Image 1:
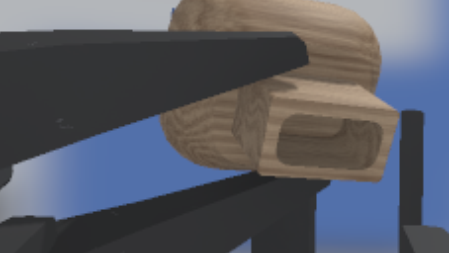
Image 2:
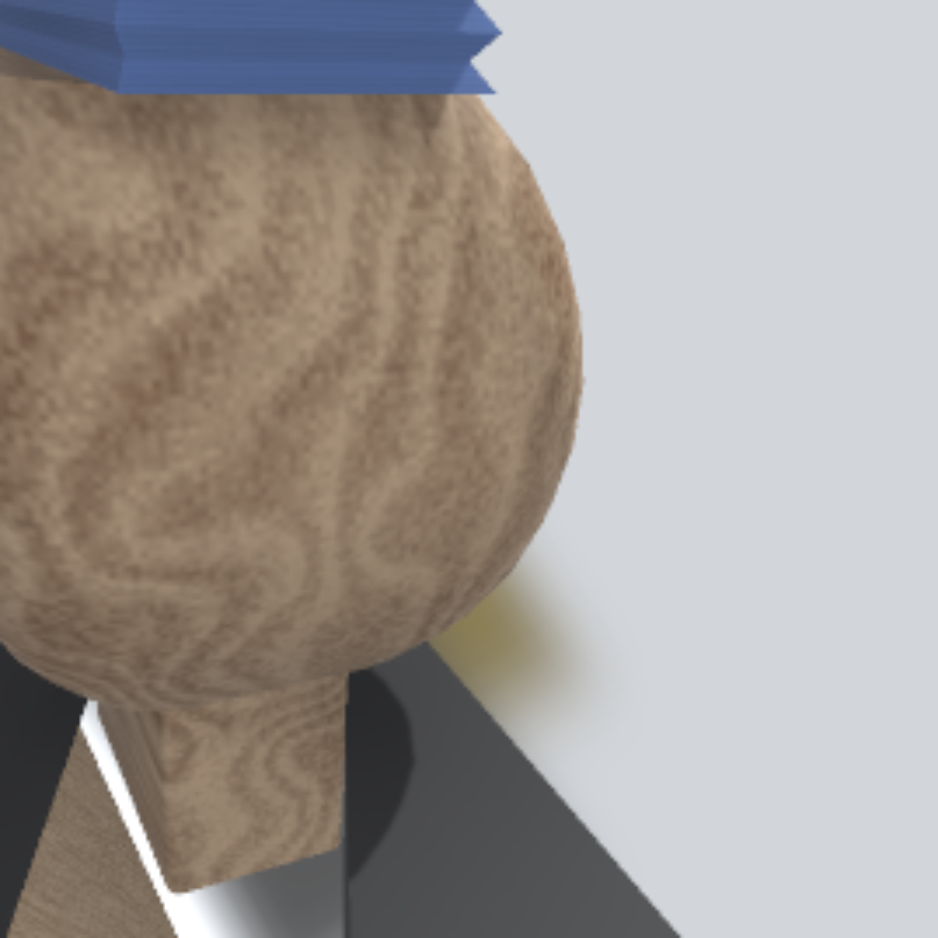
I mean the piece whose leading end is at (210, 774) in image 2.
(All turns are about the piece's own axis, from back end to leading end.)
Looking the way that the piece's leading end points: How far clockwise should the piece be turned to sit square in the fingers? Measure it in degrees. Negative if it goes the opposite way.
25
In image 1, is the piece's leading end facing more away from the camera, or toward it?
toward
